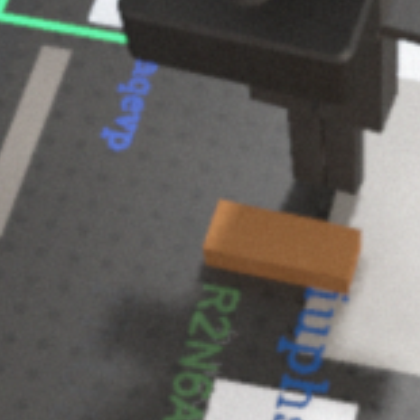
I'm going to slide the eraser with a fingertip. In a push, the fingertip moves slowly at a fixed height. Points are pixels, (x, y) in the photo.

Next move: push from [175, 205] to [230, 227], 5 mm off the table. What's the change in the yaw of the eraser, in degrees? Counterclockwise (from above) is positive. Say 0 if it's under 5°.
0
